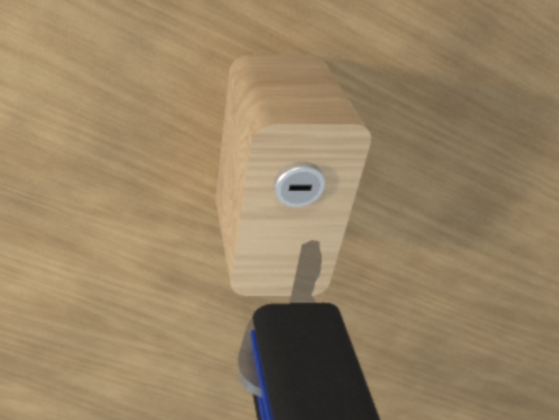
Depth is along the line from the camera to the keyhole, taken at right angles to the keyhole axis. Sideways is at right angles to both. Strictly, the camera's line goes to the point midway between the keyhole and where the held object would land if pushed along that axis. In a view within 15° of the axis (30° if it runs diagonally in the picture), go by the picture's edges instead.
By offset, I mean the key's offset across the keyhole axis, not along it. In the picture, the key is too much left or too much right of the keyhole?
Too much left

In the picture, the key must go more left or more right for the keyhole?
More right

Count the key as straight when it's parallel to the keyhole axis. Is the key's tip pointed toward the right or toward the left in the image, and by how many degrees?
Toward the right, 18°
